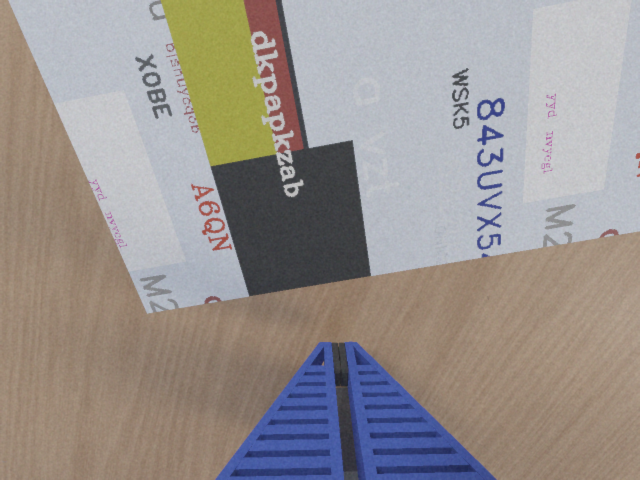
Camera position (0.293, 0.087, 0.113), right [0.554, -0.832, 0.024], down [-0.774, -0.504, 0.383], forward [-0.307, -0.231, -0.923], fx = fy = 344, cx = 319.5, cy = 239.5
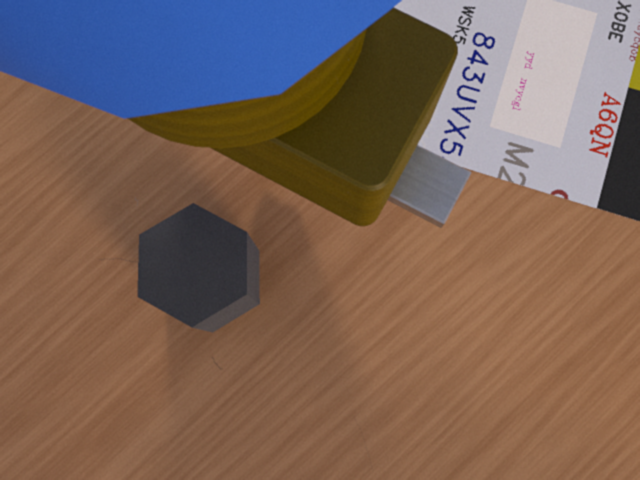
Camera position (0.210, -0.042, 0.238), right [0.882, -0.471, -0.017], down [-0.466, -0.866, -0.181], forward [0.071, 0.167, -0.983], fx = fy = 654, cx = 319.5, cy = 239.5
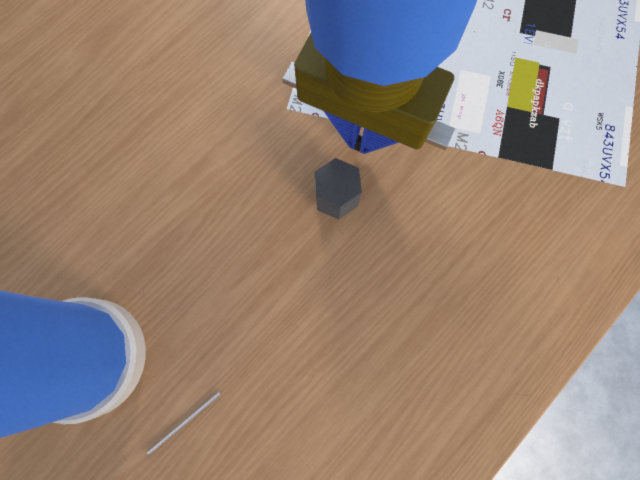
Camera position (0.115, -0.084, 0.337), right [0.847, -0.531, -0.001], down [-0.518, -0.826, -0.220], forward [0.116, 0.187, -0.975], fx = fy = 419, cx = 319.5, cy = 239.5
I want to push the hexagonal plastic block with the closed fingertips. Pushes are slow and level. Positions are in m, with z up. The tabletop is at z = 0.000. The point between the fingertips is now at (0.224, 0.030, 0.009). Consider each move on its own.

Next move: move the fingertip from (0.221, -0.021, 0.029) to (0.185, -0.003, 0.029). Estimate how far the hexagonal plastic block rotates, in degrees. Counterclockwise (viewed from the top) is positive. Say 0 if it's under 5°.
-31

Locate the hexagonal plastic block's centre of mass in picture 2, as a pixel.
(203, 271)

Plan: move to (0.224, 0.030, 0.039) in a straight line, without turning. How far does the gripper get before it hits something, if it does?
All the way

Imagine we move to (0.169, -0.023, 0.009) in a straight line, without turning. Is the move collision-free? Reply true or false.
false
